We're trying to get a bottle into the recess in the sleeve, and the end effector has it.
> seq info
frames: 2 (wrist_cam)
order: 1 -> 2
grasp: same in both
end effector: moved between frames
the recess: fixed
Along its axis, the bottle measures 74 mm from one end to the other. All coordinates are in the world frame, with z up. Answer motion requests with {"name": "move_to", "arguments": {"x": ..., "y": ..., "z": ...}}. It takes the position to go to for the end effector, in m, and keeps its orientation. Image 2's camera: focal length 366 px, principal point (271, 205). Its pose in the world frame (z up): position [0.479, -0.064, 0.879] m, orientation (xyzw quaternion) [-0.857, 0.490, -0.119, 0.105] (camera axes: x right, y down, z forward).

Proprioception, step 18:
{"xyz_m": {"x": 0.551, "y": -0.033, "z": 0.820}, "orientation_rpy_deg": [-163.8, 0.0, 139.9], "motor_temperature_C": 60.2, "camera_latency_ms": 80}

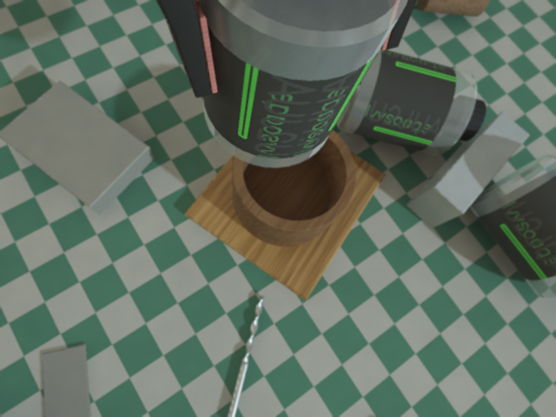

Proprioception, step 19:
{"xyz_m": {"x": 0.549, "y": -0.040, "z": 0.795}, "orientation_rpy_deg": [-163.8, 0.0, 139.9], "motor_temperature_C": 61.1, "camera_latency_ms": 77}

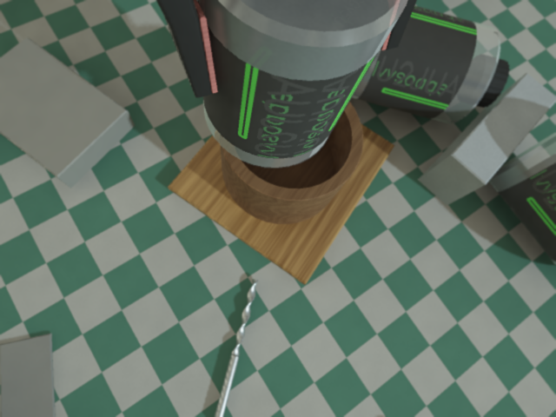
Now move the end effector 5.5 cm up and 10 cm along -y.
{"name": "move_to", "arguments": {"x": 0.549, "y": -0.140, "z": 0.850}}
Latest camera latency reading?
77 ms
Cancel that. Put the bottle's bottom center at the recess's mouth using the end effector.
{"name": "move_to", "arguments": {"x": 0.553, "y": -0.050, "z": 0.783}}
